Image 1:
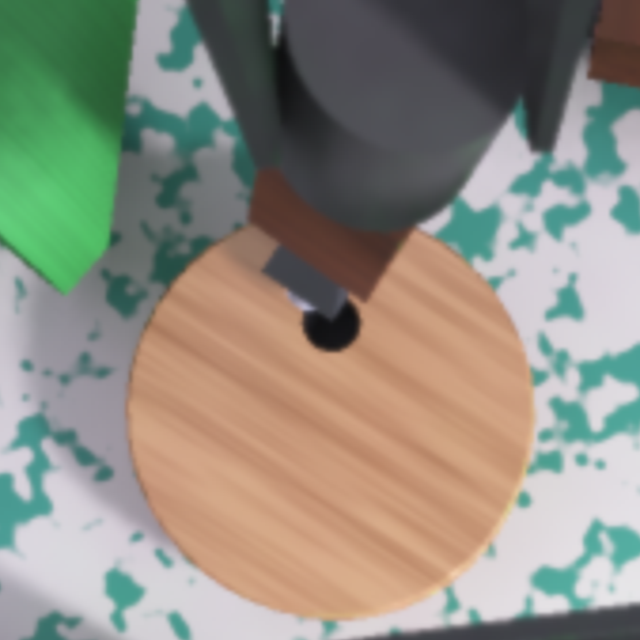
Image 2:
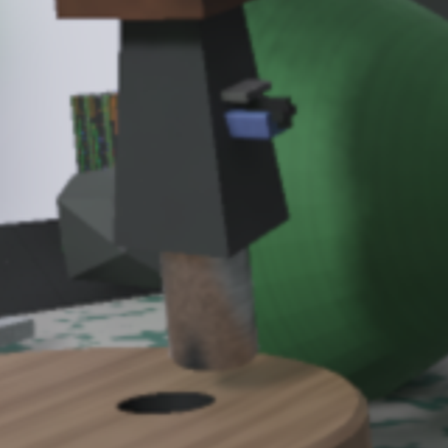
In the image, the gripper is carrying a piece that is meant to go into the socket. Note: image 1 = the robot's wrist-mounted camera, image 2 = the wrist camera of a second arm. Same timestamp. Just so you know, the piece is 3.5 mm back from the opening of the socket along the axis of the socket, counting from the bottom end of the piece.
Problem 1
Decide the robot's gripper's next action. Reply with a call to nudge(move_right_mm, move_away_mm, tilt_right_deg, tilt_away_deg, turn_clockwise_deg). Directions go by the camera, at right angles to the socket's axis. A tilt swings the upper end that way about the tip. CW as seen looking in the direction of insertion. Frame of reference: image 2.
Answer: nudge(-5.0, -3.0, 0, 11, 0)
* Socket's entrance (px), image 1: (331,322)
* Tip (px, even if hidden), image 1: (310,284)
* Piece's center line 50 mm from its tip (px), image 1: (353,174)
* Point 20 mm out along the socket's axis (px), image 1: (320,288)
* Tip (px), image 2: (214,354)
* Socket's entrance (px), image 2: (165,402)
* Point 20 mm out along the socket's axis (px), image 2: (144,189)
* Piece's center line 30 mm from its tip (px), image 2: (184,47)
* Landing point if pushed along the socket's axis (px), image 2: (217,391)
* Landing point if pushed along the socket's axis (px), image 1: (312,290)
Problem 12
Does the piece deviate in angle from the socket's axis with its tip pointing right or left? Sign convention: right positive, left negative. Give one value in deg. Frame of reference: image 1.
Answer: -11
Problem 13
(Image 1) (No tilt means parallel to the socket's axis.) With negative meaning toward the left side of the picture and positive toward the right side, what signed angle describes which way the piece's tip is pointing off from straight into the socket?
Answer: -11°
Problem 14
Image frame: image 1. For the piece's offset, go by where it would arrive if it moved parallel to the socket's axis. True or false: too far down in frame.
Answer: False
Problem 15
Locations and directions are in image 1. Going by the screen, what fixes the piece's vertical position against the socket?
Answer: Bring it lower
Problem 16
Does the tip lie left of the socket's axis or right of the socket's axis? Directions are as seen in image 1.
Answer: Left
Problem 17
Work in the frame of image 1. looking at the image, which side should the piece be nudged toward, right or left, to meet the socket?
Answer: right
